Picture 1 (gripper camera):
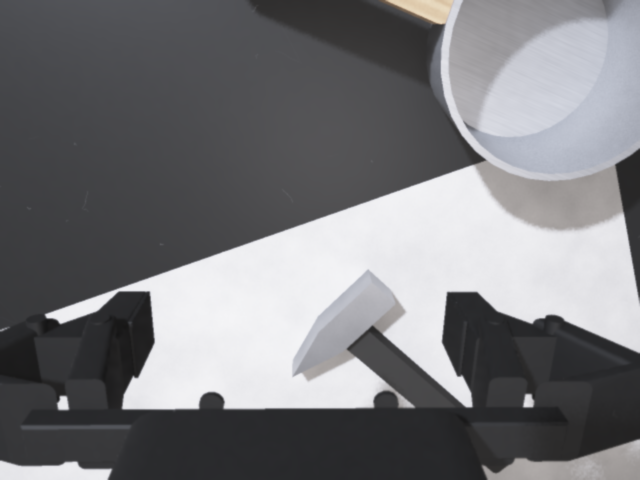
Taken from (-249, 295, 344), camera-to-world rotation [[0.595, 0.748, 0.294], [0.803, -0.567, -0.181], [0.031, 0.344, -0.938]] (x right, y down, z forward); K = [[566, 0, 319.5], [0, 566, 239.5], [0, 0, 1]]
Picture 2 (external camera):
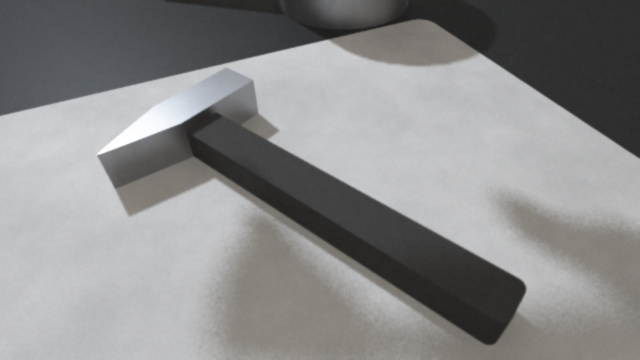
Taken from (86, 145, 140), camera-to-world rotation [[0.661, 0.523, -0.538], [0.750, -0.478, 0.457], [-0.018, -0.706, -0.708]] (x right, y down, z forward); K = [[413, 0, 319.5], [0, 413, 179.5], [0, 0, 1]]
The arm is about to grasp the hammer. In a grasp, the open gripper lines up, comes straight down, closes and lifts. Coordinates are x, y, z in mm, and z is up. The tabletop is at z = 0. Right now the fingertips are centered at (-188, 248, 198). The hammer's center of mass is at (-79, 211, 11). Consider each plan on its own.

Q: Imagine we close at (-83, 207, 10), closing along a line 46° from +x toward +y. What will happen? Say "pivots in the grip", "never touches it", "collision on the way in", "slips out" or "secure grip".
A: secure grip

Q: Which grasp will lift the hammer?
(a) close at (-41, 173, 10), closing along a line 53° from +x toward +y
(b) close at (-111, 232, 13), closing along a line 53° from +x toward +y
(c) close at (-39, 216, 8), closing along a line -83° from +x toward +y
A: (c)

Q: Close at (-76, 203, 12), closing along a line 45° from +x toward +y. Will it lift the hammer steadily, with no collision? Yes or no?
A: Yes

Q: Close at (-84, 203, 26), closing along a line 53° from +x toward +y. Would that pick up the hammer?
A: No.

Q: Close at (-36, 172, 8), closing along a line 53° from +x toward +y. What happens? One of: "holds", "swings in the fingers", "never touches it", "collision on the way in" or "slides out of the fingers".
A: collision on the way in

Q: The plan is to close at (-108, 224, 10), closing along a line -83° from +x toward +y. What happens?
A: A finger catches its edge, and pushes it aside.

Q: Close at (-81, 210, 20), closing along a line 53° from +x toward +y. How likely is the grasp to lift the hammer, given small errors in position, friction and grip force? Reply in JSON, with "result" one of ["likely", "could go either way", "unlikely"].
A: {"result": "could go either way"}

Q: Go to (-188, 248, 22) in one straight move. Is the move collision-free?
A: Yes.

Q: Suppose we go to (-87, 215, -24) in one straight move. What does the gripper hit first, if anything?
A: The table

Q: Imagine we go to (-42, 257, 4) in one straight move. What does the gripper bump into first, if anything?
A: The hammer
